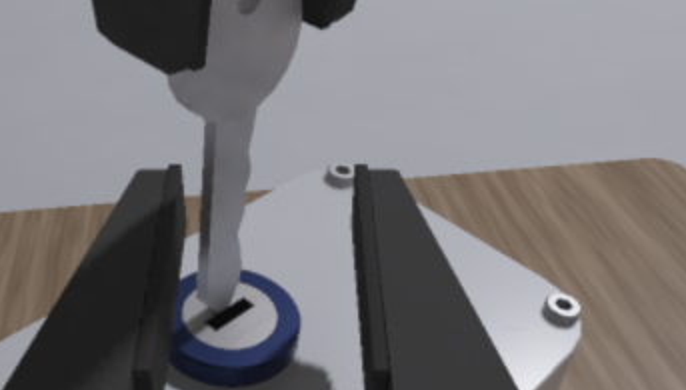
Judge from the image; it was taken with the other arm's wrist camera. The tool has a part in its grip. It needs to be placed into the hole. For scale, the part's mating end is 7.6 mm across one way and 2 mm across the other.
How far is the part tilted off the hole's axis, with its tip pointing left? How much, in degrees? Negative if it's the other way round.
-2

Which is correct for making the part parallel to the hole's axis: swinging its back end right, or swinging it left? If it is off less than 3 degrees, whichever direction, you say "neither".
neither

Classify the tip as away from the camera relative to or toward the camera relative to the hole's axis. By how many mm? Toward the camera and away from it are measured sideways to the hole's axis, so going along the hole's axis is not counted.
1.4 mm away

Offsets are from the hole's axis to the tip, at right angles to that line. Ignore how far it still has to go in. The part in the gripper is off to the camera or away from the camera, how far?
Away from the camera, 1.4 mm.

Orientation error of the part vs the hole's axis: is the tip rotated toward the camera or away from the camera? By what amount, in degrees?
1 degree toward
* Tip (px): [219, 305]
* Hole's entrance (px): [229, 314]
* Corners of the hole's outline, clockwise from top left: [203, 322], [243, 296], [255, 305], [215, 332]
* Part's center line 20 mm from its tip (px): [226, 193]
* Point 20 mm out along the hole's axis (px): [243, 204]
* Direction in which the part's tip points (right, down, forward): [-0.09, 0.82, 0.56]
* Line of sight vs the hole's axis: 46 degrees
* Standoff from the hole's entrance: 0.2 mm
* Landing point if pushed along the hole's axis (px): [219, 306]
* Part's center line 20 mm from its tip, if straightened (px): [231, 195]
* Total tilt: 2 degrees
